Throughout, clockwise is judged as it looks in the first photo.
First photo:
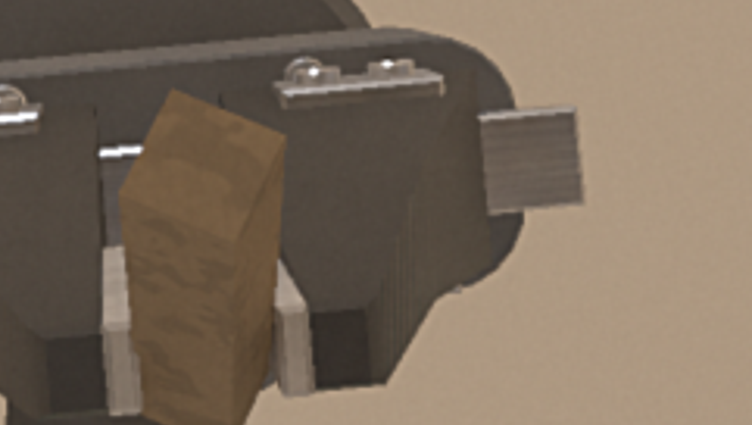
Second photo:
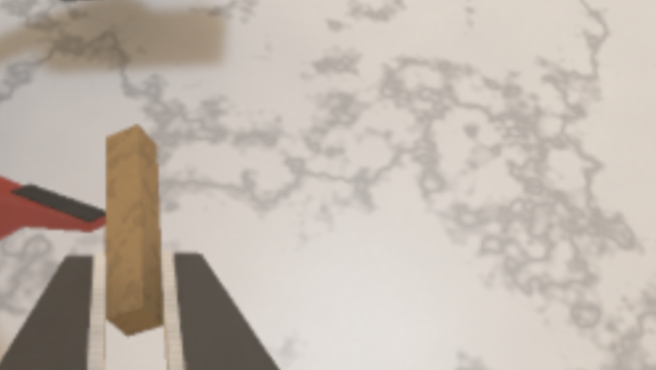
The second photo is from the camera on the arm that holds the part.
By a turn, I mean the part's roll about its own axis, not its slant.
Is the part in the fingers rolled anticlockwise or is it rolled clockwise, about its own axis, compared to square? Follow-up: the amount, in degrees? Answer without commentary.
Clockwise, 30.1 deg
